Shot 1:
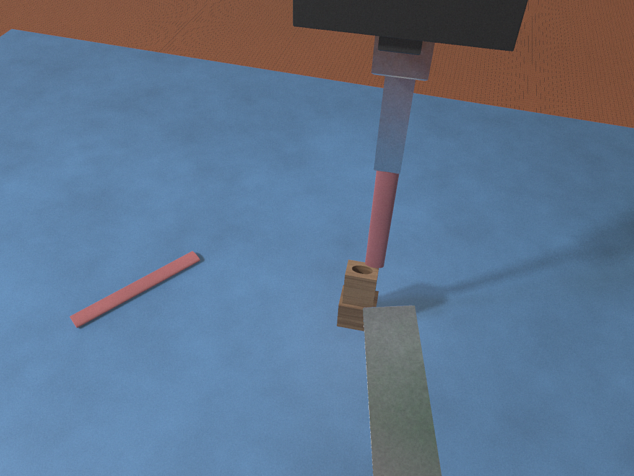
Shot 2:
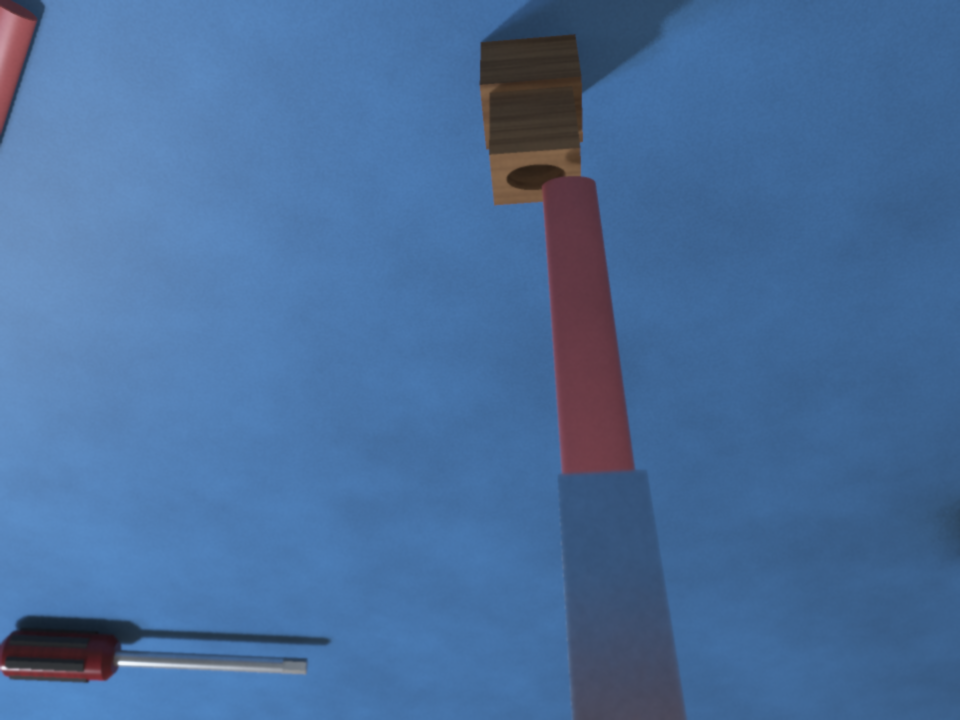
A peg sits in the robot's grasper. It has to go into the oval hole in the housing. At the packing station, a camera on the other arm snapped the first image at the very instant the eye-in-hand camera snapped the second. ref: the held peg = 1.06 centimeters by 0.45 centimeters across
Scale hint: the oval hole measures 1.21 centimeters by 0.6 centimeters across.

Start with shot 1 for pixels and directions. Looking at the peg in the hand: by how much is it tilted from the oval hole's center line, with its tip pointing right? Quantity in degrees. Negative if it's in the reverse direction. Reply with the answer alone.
0
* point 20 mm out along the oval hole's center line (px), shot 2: [539, 235]
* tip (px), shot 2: [568, 184]
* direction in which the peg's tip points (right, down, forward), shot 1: [-0.01, 0.65, 0.76]
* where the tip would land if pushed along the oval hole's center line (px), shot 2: [567, 171]
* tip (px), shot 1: [374, 264]
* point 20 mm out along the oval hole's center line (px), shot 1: [365, 245]
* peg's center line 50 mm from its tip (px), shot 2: [588, 371]
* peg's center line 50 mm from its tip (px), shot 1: [383, 202]
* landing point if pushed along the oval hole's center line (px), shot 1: [373, 270]
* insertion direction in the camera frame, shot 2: [0.01, -0.68, 0.73]
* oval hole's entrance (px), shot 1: [362, 269]
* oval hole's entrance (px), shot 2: [536, 177]
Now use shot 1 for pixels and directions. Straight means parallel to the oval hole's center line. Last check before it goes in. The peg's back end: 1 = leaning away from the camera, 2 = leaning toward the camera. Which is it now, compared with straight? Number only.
2
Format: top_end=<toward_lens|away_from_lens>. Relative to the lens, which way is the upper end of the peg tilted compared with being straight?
top_end=toward_lens
